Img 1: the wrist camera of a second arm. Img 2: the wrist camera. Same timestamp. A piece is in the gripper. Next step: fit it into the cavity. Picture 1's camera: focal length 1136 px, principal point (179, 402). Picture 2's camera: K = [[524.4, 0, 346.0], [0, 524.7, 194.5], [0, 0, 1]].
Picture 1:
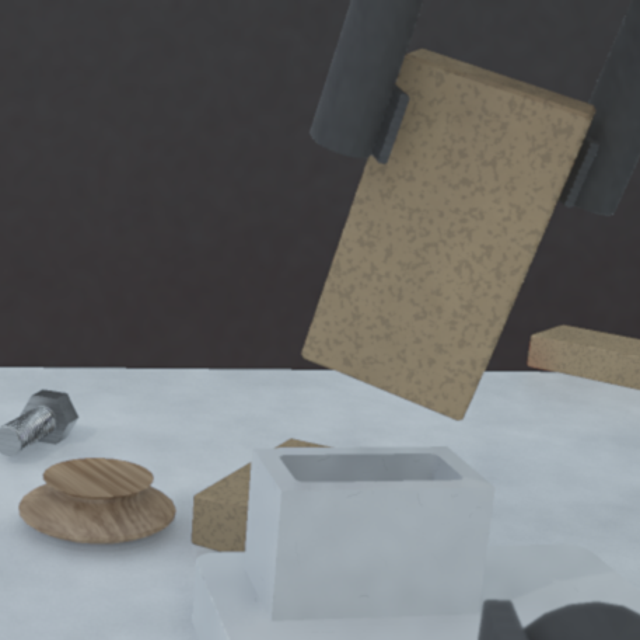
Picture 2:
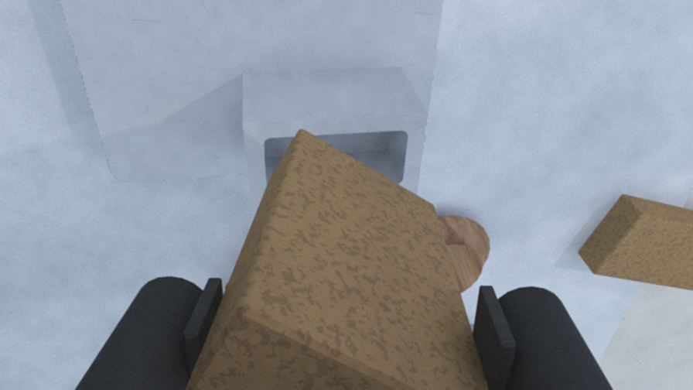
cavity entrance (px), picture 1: (369, 467)
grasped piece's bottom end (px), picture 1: (386, 378)
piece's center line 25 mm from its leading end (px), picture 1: (423, 282)
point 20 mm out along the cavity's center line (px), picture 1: (377, 389)
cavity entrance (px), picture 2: (336, 162)
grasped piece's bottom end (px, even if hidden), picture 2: (352, 193)
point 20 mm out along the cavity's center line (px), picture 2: (346, 203)
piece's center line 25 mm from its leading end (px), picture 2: (351, 242)
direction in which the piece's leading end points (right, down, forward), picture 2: [0.02, -0.42, 0.91]
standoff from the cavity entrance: 24.8 mm
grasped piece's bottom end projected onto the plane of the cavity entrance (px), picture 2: (338, 142)
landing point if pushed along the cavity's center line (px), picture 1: (376, 476)
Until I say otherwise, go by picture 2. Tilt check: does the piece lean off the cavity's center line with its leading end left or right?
right
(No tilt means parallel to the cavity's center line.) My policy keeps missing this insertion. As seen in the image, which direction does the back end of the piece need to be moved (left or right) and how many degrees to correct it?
Right, 7 degrees
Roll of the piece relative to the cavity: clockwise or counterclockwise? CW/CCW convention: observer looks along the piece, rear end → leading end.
clockwise
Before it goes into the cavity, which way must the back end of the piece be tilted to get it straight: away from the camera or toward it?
The back end must be tilted 14° away from the camera.
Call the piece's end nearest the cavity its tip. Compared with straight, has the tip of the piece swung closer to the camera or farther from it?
farther
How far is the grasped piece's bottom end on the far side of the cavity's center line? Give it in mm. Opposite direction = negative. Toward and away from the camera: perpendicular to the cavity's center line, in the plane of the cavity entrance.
-6.5
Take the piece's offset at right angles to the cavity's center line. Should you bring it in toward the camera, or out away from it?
Out away from it
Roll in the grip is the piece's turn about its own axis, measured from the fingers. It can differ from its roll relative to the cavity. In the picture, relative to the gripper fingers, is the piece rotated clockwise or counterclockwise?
It's rotated clockwise.
